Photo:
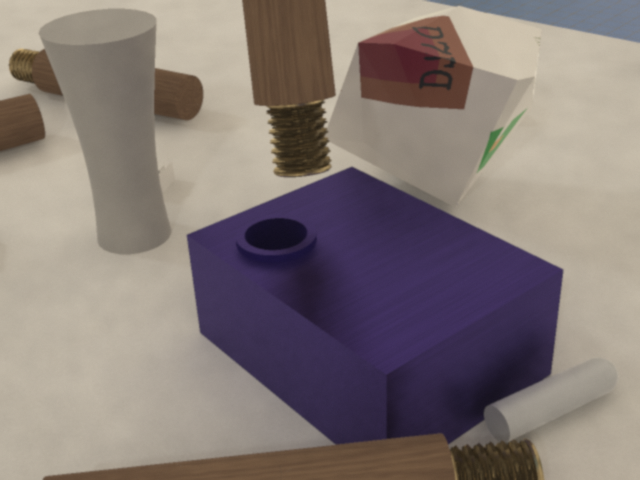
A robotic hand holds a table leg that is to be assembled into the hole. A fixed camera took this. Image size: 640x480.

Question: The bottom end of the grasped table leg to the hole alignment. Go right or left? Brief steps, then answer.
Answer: Tip at (302, 171), hole at (275, 233)
Gap along the axis ≈ 13.4 mm
Pushed straight in, it lands at (305, 215)
Its miss has a component of 30.6 px right
Scale that way ≈ 3.76 px/mm
Offset = 30.6 / 3.76 = 8.1 mm
Final answer: Left
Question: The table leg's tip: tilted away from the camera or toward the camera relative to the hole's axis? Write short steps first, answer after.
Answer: If it were straight, the table leg would be seen about 63° from end-on
It's seen about 79° from end-on
Its tail end leans 79 - 63 = 16° away from the camera, so its tip points toward the camera
Final answer: Toward
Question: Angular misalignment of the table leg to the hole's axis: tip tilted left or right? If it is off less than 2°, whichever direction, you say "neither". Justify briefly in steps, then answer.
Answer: Tip at (302, 171)
30 mm back along its center line: (289, 55)
If it were straight, that would be at (296, 61)
The difference has a component of 5.9 px left
At about 4.01 px/mm, that's 5.9 / 4.01 = 1.5 mm
Its tail end leans asin(1.5 / 30) = 3° that way, so its tip points right
Final answer: Right
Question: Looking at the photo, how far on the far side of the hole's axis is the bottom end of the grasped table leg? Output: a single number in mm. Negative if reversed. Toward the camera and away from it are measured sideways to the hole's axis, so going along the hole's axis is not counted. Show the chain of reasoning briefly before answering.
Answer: Tip at (302, 171), hole at (275, 233)
Gap along the axis ≈ 13.4 mm
Pushed straight in, it lands at (305, 215)
Its miss has a component of 16.0 px away from the camera
Scale that way ≈ 1.88 px/mm
Offset = 16.0 / 1.88 = 8.5 mm
Final answer: 8.5
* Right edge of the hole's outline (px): (307, 231)
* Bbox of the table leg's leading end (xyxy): [275, 165, 330, 177]
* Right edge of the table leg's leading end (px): (330, 168)
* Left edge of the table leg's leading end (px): (275, 174)
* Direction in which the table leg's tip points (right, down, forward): [0.10, 0.96, 0.26]
